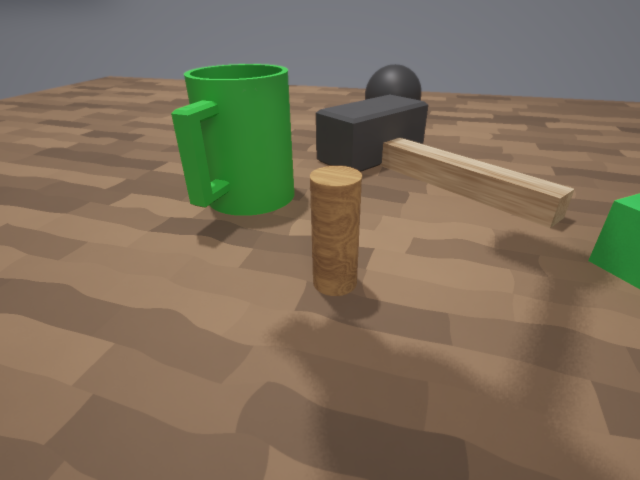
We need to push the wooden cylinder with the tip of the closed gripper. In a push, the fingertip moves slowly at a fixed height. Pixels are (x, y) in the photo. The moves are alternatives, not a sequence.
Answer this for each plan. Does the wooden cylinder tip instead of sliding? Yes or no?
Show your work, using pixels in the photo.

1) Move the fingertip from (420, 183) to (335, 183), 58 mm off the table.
Center of mass: (335, 233)
The push is 58 mm up, and the edge of the base is 12 mm past the center of mass.
Tipping takes table friction over about 0.2, and most tables have more.
Answer: Yes

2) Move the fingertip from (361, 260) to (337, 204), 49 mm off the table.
Center of mass: (335, 233)
The push is 49 mm up, and the edge of the base is 12 mm past the center of mass.
Tipping takes table friction over about 0.2, and most tables have more.
Answer: Yes
